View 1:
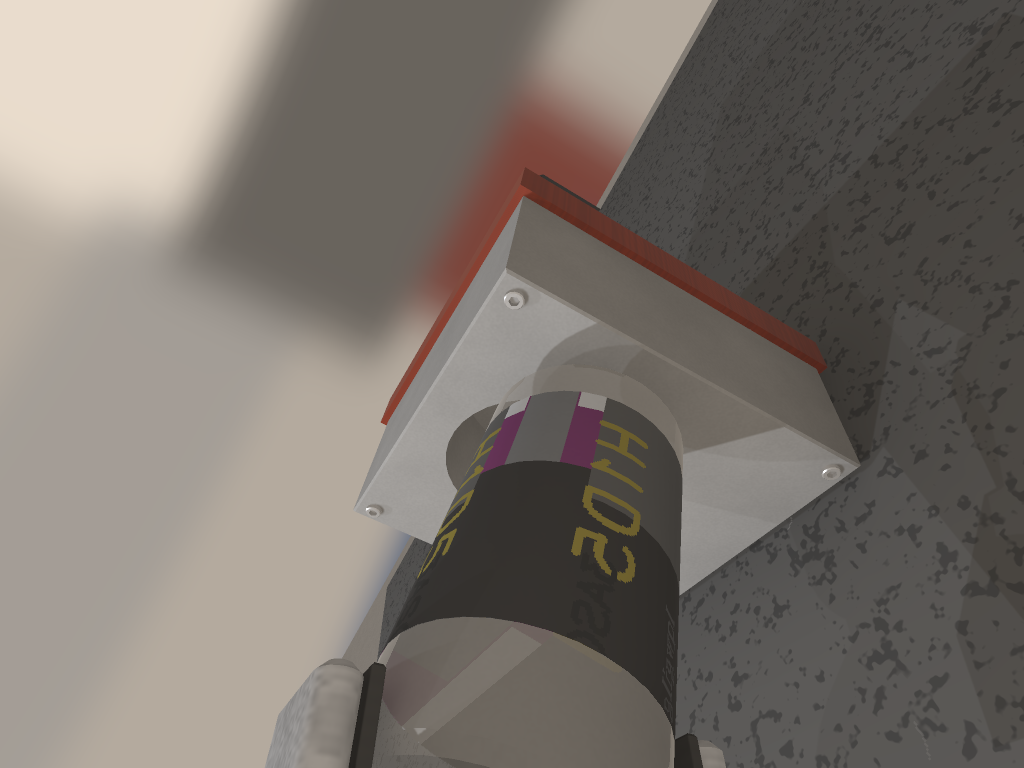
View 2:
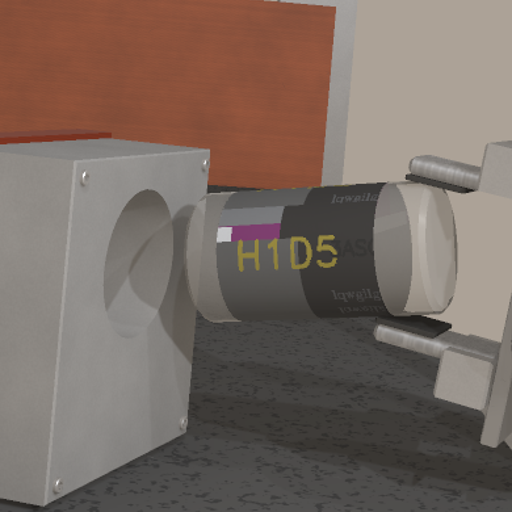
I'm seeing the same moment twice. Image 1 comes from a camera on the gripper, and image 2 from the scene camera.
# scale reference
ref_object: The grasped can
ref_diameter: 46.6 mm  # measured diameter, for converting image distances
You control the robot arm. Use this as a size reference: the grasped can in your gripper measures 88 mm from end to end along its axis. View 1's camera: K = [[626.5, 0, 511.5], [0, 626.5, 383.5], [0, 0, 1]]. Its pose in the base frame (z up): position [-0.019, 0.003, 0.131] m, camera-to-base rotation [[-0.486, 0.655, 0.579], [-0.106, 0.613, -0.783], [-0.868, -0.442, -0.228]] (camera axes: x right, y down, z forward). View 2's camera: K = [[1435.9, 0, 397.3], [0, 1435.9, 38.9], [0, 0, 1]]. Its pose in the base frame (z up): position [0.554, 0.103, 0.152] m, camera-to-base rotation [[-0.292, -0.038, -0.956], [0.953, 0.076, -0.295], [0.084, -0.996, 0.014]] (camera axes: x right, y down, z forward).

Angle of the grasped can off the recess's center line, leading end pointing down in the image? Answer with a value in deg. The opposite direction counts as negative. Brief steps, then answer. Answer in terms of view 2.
Leading end at [208, 257]
50 mm back along its center line: [338, 251]
If it were straight, that would be at [337, 274]
The difference has a component of 23.2 px up in the image
At about 2.85 px/mm, that's 23.2 / 2.85 = 8.1 mm
Its rear end leans asin(8.1 / 50) = 9° that way, so its leading end points down in the image
=> 9

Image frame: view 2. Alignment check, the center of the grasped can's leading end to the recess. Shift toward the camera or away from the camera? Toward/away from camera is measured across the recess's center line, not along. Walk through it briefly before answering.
View 2: leading end at [208, 257], recess at [140, 263]
View 1: leading end at [585, 442], recess at [534, 469]
Let g be the gap along the axis, d the offset away from view 2's camera, and s the offset downward in view 2
s ≈ -5.2 mm
In view 2 it looks 24.1 mm out along the axis: 0.9 g + 0.44 d = 24.1
In view 1 it looks -8.0 mm out along the axis: 0.72 g - 0.57 d + 0.41 s = -8.0
Solving: g = 13.4 mm, d = 27.3 mm
=> toward

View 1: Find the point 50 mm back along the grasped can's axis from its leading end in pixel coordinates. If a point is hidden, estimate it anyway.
[544, 608]

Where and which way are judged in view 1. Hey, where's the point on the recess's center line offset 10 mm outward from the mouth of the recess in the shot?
[531, 495]

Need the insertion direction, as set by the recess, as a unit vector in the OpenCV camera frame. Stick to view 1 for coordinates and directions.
[0.11, -0.61, 0.78]

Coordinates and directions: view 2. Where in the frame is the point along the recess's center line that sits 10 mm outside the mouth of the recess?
[166, 266]

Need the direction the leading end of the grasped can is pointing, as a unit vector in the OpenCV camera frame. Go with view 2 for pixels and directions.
[-0.96, 0.09, 0.28]

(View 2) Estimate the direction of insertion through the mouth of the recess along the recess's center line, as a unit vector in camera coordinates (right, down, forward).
[-0.95, -0.08, 0.29]

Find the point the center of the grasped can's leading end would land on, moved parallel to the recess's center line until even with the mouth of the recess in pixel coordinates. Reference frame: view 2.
[175, 253]

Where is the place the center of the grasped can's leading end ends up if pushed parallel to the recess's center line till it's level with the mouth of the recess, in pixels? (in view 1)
[586, 407]
